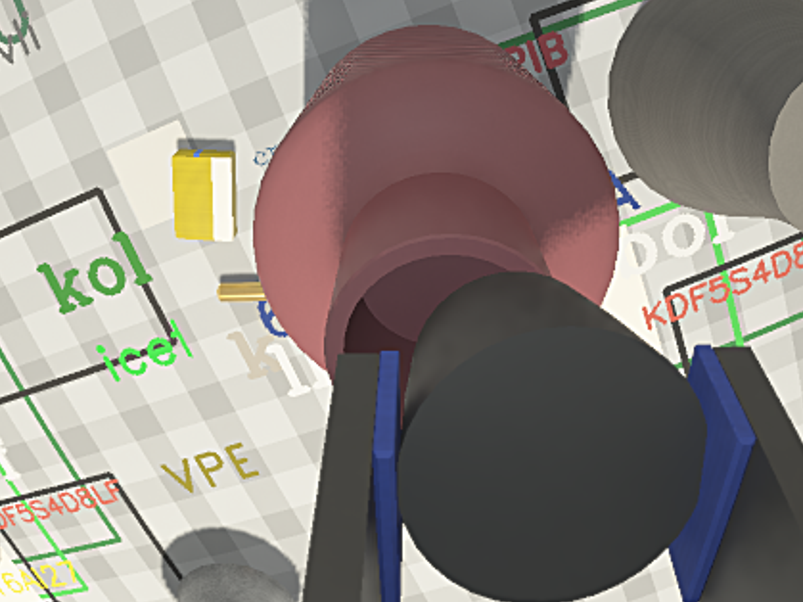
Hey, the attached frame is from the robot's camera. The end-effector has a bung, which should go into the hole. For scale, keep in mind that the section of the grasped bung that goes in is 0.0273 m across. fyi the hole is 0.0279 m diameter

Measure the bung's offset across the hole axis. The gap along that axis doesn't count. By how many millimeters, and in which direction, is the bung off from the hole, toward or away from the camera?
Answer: 0.6 mm toward the camera
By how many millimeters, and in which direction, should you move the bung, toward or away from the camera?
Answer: 0.6 mm away from the camera
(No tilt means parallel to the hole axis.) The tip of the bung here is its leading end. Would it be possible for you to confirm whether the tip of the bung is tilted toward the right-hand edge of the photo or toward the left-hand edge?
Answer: It is tilted toward the left-hand edge.
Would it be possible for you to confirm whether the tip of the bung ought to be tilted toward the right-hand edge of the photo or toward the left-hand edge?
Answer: It ought to be tilted toward the right-hand edge.
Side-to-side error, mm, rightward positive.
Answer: 7.7 mm
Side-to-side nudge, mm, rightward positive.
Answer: -7.7 mm
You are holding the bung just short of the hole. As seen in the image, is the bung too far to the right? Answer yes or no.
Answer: Yes
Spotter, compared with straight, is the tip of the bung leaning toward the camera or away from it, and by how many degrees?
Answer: Away from the camera, 8°
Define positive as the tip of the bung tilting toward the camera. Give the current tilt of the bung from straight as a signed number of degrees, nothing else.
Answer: -8
